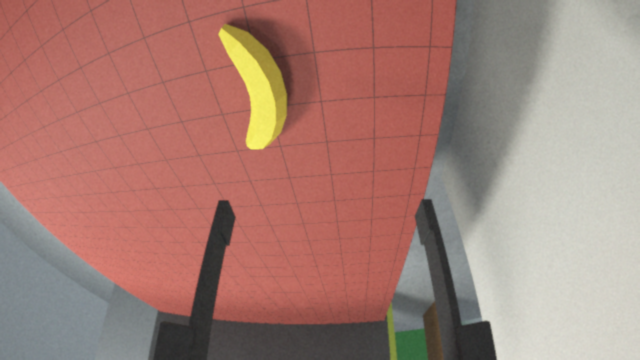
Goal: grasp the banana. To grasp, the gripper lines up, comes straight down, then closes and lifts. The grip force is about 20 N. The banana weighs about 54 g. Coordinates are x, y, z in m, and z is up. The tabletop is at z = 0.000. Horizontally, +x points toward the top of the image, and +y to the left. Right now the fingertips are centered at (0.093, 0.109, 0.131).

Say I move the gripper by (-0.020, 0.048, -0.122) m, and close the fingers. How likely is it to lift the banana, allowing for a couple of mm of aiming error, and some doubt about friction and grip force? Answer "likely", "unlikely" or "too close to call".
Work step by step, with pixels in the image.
Open fingertips: (217, 108) and (319, 103)
Their height above the table: 0.009 m
Way in: clear.
The fingers overlap it by 0.017 m from their tips.
Width at the pads: 0.031 m
Once gripped, the pads press on it head-on.
Weight: about 54 g
Center of mass: (260, 95), 0.015 m horizontally from the middle of where it's gripped
The pads can hold that.
Answer: likely

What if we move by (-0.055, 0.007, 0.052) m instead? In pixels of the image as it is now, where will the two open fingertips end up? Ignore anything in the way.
(233, 338) and (391, 340)

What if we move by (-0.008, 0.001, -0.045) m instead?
(249, 157) and (396, 156)

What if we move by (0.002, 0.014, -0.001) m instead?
(206, 204) and (391, 204)

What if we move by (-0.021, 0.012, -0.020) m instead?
(229, 201) and (381, 201)

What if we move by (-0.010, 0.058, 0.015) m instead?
(135, 237) and (294, 247)

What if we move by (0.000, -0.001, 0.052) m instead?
(214, 313) and (442, 311)

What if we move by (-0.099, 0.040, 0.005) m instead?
(216, 285) and (328, 290)

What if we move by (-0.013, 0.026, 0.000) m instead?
(193, 221) and (360, 224)
